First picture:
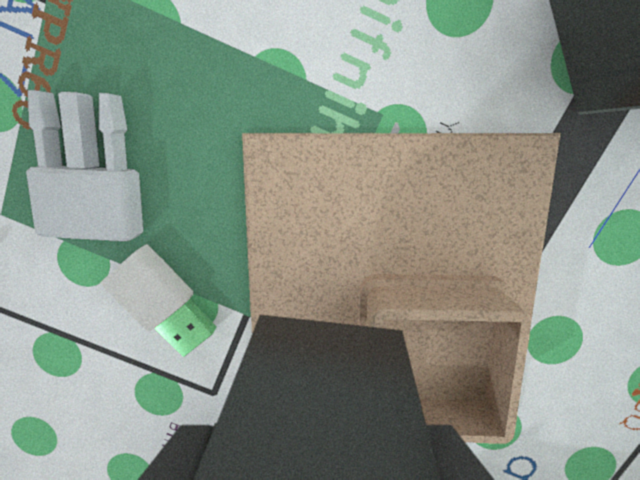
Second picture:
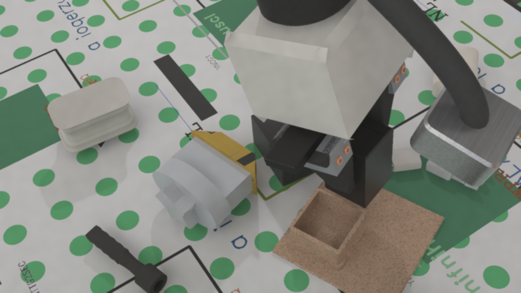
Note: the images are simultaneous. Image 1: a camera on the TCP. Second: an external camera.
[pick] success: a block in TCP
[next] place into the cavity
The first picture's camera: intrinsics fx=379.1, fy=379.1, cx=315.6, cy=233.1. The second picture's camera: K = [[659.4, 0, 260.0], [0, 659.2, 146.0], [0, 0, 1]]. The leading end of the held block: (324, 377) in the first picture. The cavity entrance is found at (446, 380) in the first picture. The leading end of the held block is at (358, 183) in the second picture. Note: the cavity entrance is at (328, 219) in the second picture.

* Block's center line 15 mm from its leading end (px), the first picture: (320, 432)
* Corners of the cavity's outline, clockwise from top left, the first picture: (383, 319), (521, 321), (504, 436), (378, 432)
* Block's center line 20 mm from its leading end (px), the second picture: (357, 162)
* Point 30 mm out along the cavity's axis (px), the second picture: (329, 191)
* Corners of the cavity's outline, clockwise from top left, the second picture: (319, 190), (362, 212), (337, 250), (293, 226)
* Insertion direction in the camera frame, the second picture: [0.06, 0.62, 0.78]
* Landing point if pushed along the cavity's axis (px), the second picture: (357, 189)
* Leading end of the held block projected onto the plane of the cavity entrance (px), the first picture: (325, 360)
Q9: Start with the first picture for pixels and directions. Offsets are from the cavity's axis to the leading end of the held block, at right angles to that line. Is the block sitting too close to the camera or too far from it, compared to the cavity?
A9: Too close
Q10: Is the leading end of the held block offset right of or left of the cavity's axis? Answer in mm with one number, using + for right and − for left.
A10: -27.3
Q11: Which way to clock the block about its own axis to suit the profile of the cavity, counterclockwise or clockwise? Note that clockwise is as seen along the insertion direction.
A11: Counterclockwise
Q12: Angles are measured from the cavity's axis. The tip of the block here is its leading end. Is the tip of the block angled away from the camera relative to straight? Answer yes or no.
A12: no
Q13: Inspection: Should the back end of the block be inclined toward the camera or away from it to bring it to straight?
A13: The back end should be inclined 4° toward the camera.
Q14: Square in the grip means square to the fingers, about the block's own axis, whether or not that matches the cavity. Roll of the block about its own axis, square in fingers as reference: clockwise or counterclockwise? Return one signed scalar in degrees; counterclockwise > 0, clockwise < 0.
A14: -5
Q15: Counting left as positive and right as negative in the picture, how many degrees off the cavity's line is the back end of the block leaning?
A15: 3°
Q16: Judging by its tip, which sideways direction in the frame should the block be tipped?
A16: Left
